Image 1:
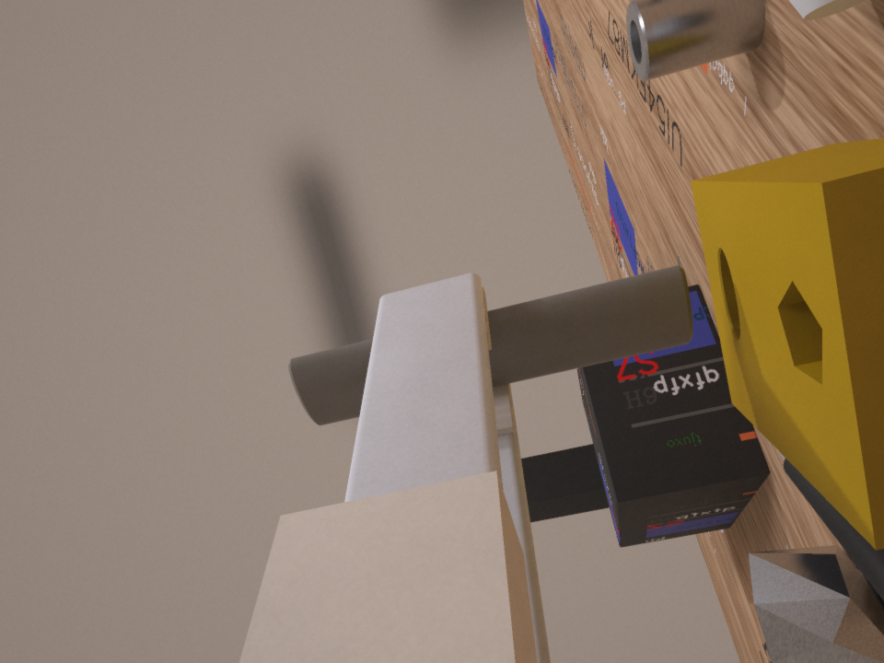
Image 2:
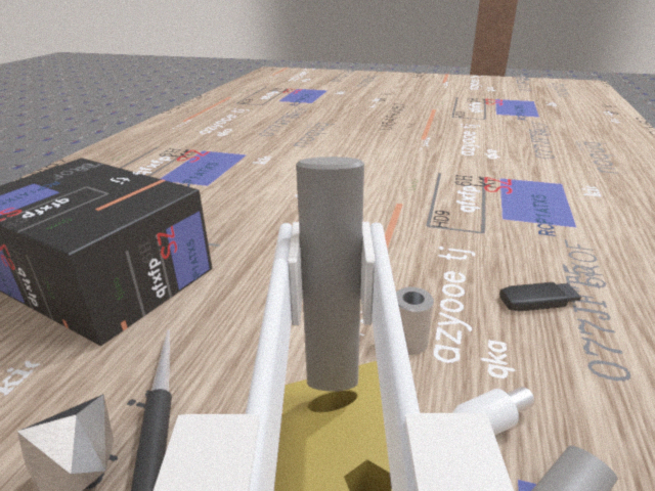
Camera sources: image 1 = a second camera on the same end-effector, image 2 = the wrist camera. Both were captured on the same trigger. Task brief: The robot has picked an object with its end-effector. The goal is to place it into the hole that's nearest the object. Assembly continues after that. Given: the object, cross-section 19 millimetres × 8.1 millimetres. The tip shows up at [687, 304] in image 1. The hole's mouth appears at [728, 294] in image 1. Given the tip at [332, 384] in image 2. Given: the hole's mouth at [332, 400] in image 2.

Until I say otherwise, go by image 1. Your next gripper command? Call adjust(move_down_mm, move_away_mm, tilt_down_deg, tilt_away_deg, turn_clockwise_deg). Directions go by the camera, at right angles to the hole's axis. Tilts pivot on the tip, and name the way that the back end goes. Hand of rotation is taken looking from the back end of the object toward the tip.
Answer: adjust(0.0, -0.1, 0, 0, -19)

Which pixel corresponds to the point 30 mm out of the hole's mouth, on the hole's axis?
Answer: [585, 328]

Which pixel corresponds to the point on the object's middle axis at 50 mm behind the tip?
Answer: [457, 357]

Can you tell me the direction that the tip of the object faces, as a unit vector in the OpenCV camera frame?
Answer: [0.96, -0.23, -0.15]

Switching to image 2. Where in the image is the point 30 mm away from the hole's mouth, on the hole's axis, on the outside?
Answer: [332, 340]

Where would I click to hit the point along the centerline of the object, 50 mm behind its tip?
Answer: [331, 272]

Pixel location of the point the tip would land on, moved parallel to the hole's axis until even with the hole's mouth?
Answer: [332, 400]

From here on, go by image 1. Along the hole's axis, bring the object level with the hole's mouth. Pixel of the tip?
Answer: [728, 294]
